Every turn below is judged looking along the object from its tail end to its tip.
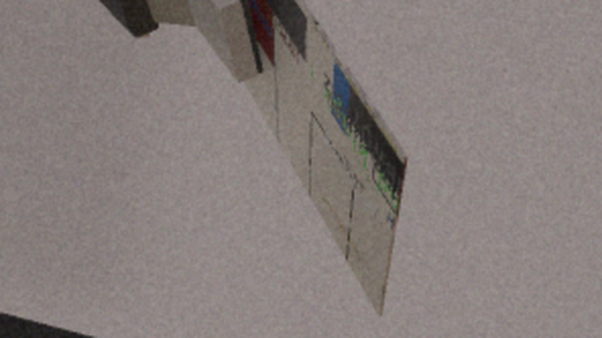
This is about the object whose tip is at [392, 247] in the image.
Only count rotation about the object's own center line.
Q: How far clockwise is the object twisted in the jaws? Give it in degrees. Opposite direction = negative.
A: -7.6
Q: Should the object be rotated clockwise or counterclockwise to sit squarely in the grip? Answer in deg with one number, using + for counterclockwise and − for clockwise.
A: -7.6
